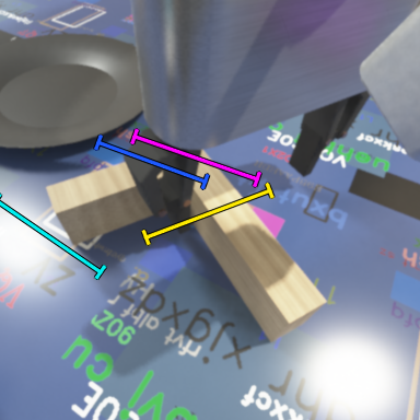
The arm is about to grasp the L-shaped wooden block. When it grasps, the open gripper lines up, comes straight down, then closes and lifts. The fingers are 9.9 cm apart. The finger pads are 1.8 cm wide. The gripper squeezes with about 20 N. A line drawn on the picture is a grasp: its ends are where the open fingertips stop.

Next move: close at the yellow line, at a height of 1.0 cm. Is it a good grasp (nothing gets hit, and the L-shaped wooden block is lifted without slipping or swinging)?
Yes
